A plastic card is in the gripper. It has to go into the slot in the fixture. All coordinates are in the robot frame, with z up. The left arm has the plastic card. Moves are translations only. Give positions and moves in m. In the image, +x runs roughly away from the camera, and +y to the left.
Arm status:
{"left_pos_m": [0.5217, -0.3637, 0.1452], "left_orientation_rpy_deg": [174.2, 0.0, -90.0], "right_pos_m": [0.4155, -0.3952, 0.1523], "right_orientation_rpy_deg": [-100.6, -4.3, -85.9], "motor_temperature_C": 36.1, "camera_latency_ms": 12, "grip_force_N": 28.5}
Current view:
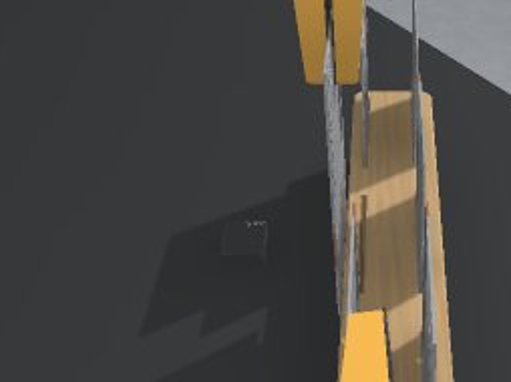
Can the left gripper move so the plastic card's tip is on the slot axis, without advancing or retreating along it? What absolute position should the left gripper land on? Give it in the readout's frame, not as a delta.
[0.5335, -0.3702, 0.1452]
